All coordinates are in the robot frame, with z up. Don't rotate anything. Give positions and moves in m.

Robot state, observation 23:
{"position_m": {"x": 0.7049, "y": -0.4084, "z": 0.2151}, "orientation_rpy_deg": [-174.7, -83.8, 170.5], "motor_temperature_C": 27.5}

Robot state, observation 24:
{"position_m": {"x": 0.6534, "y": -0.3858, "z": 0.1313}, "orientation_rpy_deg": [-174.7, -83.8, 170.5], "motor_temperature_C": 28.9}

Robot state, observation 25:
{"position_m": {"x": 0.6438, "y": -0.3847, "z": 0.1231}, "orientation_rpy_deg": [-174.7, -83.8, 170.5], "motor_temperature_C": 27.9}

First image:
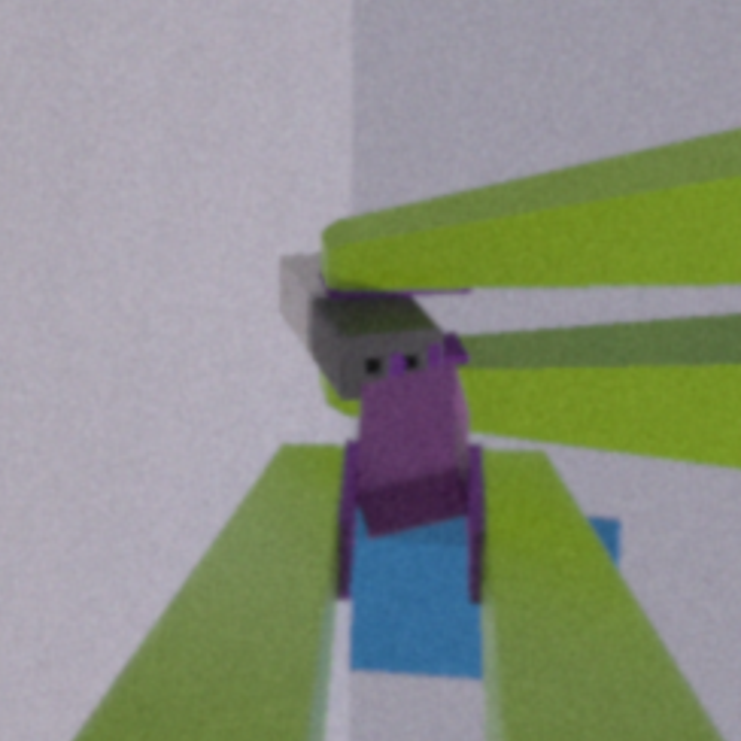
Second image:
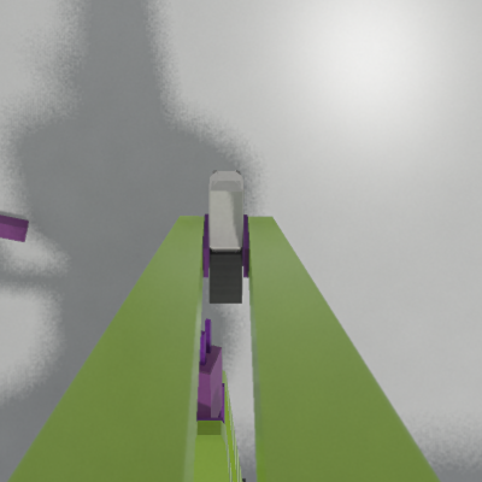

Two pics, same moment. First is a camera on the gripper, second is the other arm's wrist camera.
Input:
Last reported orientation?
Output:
[-174.7, -83.8, 170.5]
